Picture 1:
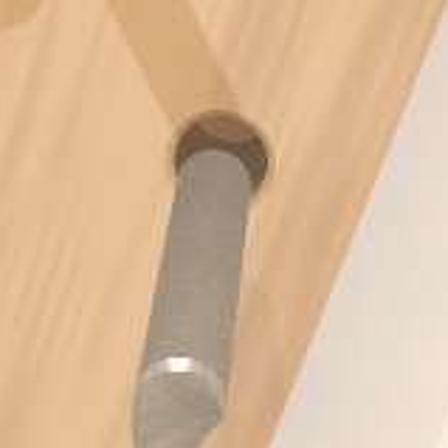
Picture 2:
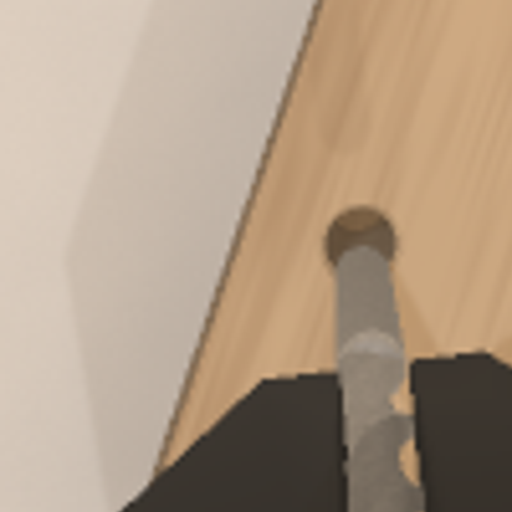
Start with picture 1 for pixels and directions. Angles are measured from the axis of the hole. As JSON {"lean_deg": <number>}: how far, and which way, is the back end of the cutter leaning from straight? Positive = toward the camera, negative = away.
{"lean_deg": -5}
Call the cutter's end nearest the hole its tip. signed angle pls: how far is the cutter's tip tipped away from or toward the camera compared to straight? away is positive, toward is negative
-5°
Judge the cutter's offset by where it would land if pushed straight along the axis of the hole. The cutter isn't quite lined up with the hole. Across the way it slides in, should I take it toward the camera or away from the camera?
away
